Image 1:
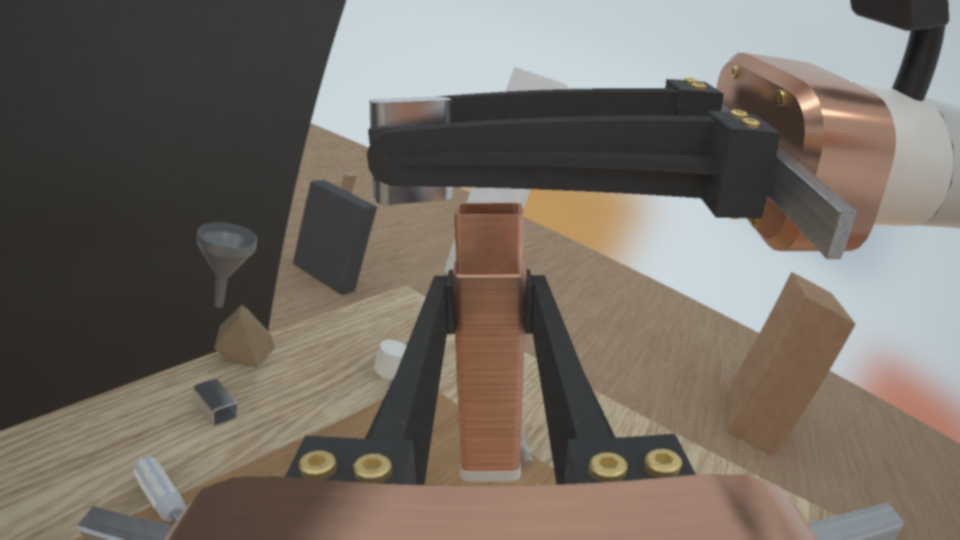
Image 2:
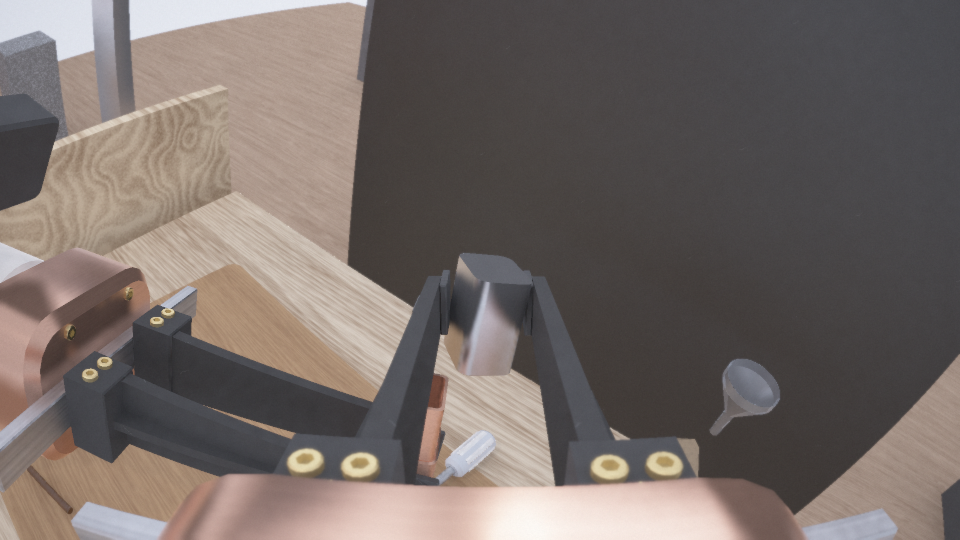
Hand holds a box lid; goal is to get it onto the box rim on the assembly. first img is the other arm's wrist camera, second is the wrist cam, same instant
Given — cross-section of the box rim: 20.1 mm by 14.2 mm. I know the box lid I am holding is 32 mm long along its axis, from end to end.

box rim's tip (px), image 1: (489, 208)
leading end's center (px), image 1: (411, 196)
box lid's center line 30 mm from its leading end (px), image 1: (409, 104)
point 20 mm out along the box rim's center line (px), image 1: (488, 141)
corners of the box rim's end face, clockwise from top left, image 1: (456, 202), (521, 202), (524, 214), (453, 215)
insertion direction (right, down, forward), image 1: [0.01, 0.93, 0.38]
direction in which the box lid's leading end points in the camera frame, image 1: [-0.01, 0.92, 0.40]
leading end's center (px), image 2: (475, 356)
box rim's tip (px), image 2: (422, 388)
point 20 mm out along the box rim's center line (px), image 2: (434, 327)
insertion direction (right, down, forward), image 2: [-0.21, 0.92, 0.32]
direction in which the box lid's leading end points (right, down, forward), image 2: [-0.19, 0.92, 0.34]
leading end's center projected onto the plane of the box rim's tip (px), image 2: (475, 357)
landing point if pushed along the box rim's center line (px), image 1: (411, 197)
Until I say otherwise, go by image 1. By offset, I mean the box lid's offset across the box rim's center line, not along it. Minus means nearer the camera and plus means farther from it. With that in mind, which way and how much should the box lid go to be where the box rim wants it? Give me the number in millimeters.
-17.0 mm
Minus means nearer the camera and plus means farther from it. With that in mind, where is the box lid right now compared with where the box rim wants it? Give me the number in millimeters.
+17.0 mm
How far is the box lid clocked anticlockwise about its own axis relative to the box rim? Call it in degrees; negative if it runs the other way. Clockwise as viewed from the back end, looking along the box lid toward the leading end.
18
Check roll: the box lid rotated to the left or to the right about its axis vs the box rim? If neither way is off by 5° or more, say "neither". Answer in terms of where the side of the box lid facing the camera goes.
right
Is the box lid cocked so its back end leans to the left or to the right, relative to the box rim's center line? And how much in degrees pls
right, 1°
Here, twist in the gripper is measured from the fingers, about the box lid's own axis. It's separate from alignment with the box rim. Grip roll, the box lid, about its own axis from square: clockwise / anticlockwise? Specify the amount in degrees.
anticlockwise, 18°
